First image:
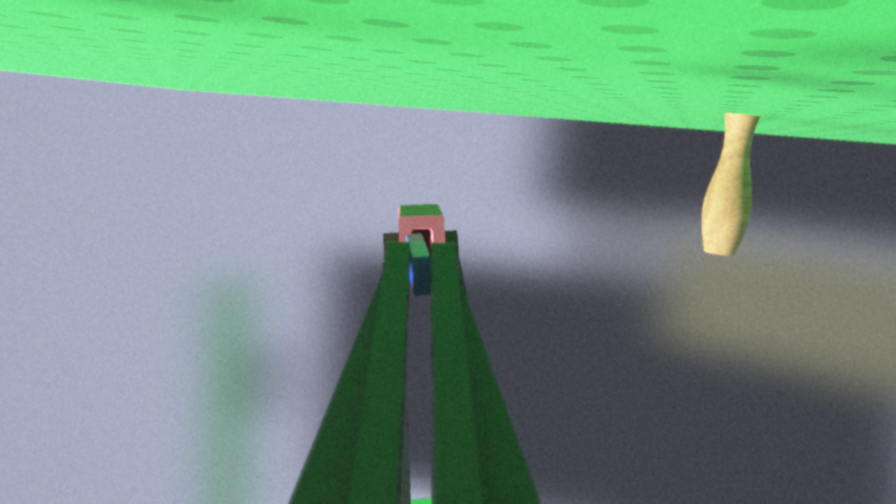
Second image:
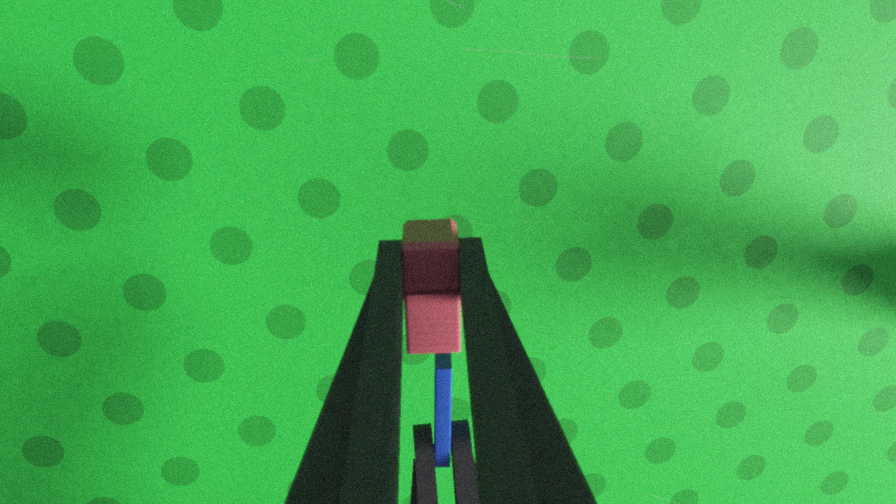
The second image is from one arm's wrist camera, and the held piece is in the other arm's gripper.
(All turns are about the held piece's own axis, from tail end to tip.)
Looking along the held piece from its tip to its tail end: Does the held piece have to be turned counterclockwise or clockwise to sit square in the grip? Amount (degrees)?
counterclockwise, 4°
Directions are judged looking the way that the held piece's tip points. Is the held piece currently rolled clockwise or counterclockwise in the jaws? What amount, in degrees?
counterclockwise, 4°
